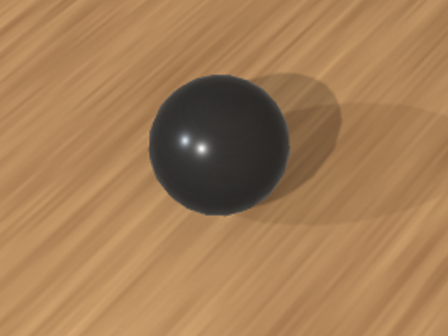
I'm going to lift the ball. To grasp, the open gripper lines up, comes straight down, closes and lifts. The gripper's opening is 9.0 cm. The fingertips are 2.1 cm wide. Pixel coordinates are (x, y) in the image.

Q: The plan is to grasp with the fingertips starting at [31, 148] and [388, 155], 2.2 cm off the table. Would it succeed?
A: Yes
